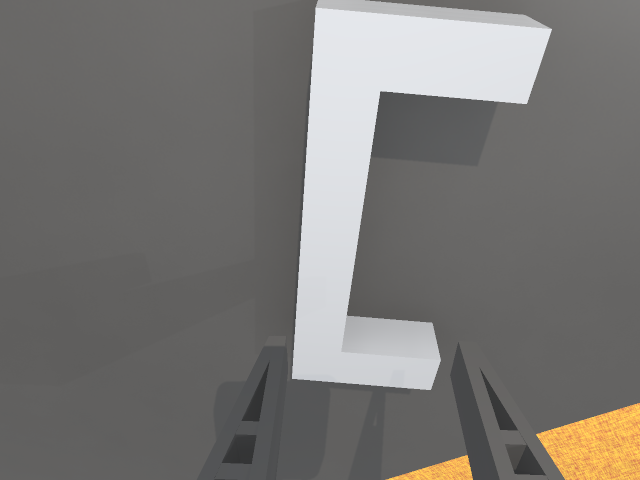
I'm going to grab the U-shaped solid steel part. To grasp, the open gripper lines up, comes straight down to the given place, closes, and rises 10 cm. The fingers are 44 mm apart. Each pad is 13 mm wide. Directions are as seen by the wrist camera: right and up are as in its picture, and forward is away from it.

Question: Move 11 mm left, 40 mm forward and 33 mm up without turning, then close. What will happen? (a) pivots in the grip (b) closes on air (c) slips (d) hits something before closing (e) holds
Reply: e
